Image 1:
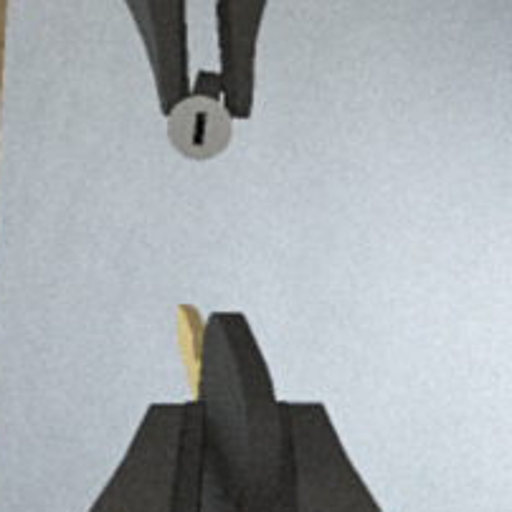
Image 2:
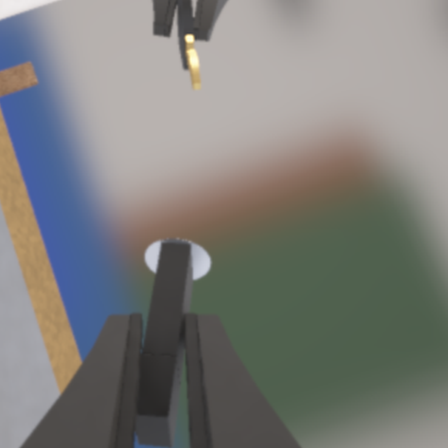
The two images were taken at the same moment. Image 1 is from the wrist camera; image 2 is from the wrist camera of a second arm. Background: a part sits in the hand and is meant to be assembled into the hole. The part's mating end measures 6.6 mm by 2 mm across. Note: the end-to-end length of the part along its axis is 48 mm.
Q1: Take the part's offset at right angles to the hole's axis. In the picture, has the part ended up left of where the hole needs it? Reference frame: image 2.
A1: Yes

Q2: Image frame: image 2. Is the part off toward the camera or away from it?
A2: away

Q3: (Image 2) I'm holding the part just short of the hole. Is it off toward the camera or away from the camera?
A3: It's off away from the camera.

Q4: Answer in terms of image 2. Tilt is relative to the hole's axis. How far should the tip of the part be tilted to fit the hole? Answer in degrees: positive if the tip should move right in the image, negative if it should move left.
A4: -12°

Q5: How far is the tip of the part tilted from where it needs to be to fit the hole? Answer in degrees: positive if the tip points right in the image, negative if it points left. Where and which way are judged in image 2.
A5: +12°

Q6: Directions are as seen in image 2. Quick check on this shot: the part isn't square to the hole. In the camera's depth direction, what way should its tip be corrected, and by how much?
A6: Away from the camera, 2°

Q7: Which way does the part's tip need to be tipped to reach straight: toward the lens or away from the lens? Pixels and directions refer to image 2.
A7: Away from the lens, by 2°.
